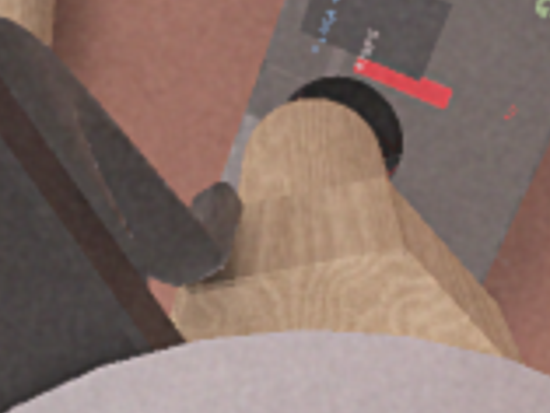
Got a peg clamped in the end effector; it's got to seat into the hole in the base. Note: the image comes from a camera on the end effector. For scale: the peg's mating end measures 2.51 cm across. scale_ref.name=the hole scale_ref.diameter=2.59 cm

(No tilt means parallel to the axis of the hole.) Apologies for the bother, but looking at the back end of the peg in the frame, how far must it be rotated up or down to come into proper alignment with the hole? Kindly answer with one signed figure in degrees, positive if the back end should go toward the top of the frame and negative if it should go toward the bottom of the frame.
+1.8°
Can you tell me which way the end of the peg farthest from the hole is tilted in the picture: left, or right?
Right
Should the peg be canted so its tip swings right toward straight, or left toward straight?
Right
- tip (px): (312, 167)
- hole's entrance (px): (338, 141)
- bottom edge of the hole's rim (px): (338, 203)
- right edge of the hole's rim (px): (403, 144)
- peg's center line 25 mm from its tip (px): (315, 211)
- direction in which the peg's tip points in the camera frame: [-0.04, -0.34, 0.94]
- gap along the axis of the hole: 21.3 mm
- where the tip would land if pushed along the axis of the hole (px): (336, 141)
